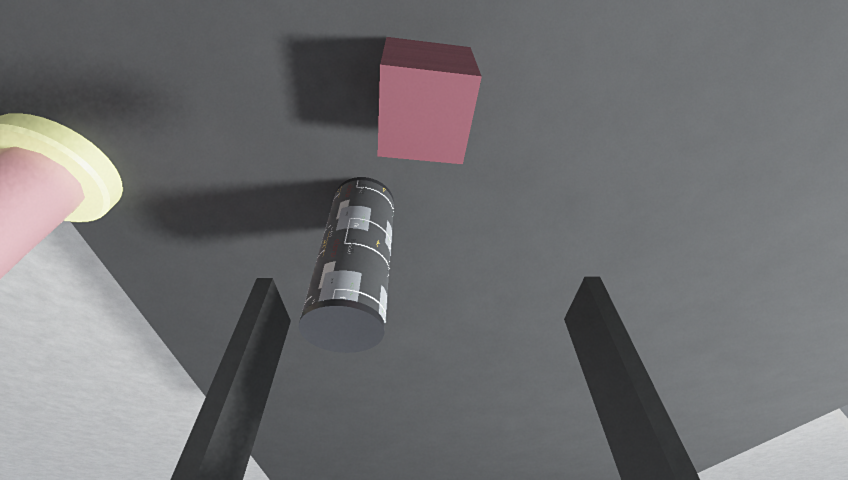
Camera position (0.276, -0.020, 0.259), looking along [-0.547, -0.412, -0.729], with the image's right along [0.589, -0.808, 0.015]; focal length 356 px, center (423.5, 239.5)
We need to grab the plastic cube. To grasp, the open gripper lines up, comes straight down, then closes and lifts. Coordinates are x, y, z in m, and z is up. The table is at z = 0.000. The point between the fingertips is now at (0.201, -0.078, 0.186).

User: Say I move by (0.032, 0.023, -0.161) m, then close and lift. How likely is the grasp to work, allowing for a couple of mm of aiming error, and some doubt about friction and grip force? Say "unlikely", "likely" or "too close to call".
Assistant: too close to call

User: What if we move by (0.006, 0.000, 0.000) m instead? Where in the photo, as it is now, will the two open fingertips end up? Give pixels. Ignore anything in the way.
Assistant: (290, 290) and (589, 288)

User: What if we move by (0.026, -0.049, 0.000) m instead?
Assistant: (449, 311) and (724, 309)
